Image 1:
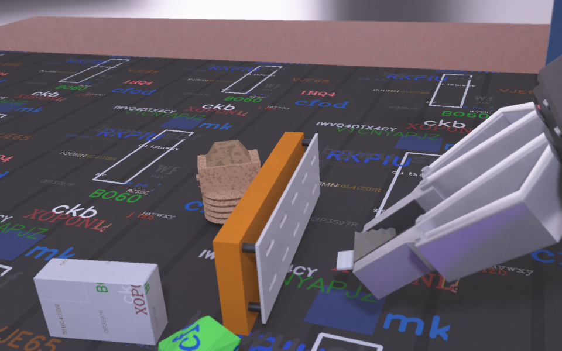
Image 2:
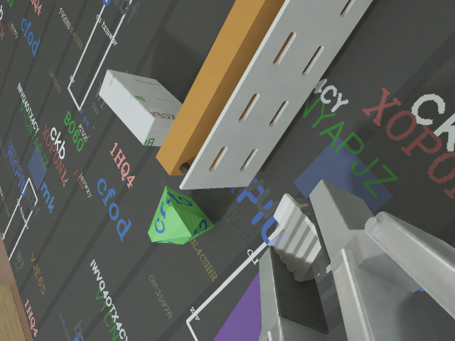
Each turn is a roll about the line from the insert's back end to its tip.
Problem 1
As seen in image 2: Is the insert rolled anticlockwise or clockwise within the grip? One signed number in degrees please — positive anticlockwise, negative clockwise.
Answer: 9
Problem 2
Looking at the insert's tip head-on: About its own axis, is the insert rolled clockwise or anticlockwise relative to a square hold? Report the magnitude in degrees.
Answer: clockwise, 9°
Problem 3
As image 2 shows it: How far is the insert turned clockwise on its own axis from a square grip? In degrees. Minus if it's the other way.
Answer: -9
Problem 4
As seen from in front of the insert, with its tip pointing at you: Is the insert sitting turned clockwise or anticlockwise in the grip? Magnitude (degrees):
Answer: clockwise, 9°
